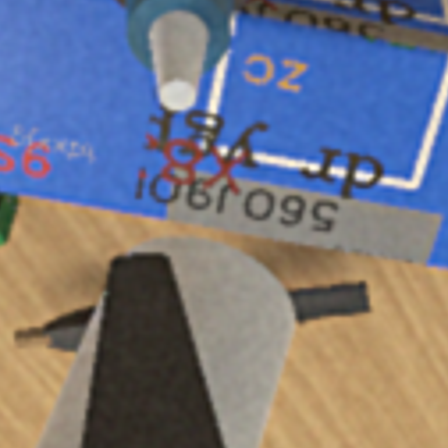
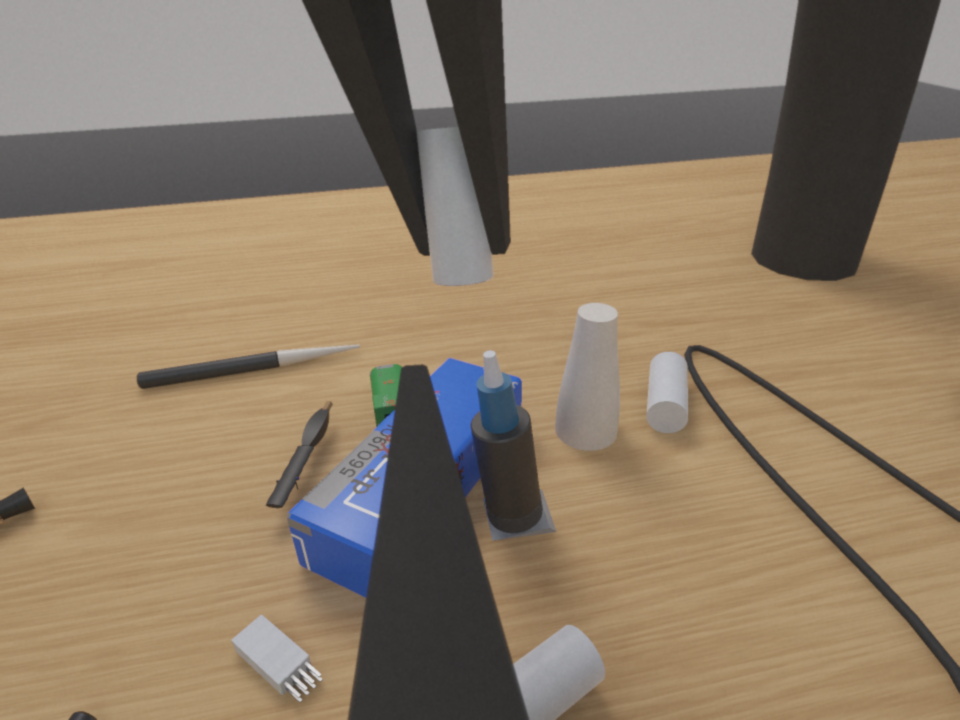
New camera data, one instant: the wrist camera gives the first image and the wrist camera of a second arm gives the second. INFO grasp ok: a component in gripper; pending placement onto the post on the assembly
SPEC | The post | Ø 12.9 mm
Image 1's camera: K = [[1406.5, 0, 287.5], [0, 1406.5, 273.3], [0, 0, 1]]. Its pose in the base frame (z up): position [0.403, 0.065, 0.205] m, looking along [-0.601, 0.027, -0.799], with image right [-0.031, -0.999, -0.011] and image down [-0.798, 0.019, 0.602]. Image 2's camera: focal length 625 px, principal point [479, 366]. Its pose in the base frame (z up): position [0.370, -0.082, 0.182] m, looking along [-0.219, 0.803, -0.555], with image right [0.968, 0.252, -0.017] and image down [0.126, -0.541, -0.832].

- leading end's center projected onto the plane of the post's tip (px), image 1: [202, 119]
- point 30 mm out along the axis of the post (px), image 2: [475, 269]
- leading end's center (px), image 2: [463, 279]
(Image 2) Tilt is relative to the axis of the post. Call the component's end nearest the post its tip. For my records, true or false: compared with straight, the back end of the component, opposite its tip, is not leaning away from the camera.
False
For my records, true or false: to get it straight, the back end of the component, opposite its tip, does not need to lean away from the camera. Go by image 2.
True
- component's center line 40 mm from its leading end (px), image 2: [449, 132]
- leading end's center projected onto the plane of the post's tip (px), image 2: [477, 358]
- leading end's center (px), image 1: [203, 304]
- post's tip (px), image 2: [489, 354]
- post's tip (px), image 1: [177, 95]
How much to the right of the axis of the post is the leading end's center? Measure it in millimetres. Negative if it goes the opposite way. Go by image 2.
-4.0
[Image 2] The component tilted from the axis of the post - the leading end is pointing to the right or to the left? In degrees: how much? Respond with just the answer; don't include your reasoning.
left, 4.6 degrees
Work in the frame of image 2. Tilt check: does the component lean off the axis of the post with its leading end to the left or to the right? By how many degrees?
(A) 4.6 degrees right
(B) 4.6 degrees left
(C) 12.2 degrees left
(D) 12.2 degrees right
B
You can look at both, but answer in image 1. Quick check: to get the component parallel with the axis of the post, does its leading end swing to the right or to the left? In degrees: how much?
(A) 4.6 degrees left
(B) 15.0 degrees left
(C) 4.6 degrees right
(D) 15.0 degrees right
B
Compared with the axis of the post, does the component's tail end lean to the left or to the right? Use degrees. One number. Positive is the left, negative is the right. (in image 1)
15.0
